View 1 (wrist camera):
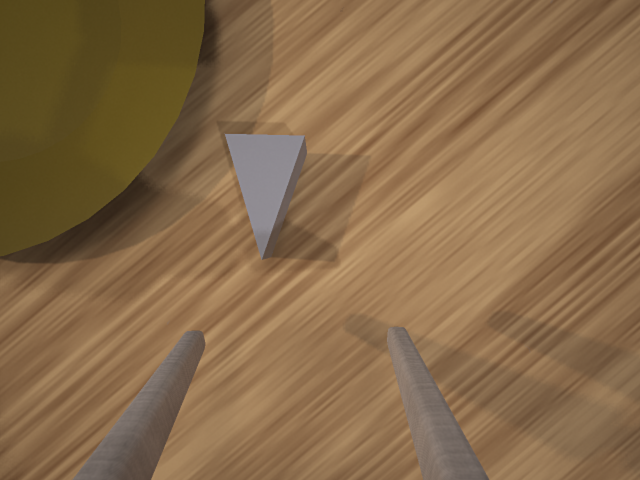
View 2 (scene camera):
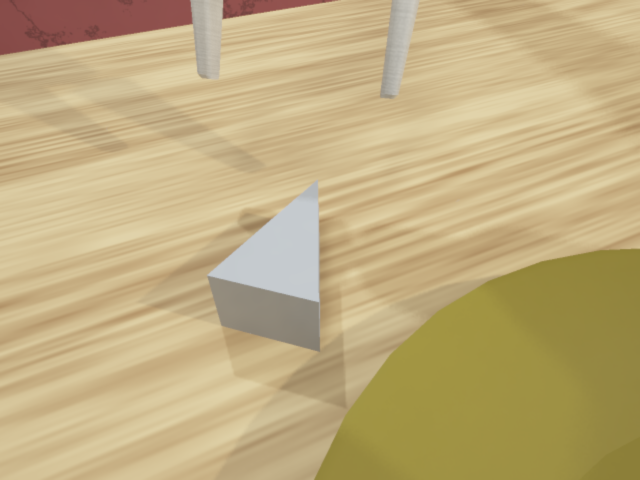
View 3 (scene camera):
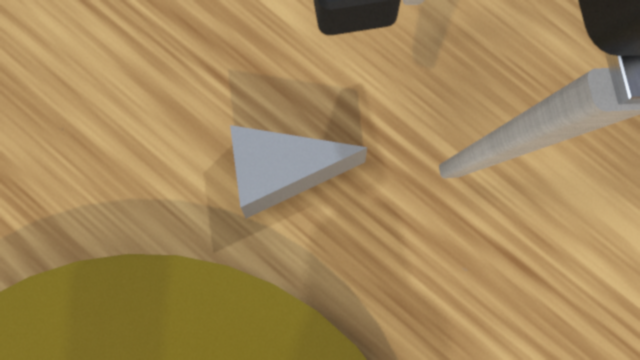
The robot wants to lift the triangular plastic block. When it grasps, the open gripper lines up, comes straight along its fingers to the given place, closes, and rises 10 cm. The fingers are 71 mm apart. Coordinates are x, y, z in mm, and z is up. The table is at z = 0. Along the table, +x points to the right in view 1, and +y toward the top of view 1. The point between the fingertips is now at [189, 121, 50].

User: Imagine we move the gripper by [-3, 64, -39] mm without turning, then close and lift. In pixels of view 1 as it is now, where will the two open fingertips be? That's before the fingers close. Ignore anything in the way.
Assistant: [226, 190] and [364, 187]

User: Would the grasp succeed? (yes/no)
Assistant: yes
